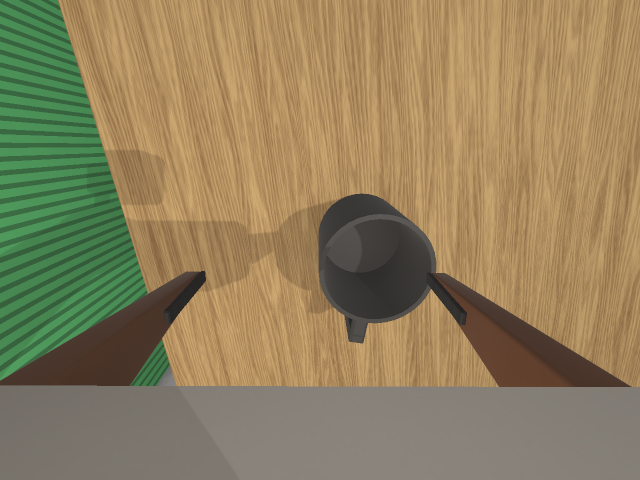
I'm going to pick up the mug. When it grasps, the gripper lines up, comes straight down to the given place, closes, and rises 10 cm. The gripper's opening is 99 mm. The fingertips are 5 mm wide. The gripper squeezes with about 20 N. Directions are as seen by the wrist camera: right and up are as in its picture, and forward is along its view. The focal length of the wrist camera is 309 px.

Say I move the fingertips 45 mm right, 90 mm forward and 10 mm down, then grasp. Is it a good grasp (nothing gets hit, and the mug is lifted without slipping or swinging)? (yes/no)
yes

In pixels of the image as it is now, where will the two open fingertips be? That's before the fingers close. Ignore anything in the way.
[312, 275] and [445, 276]

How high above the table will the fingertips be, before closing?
82 mm
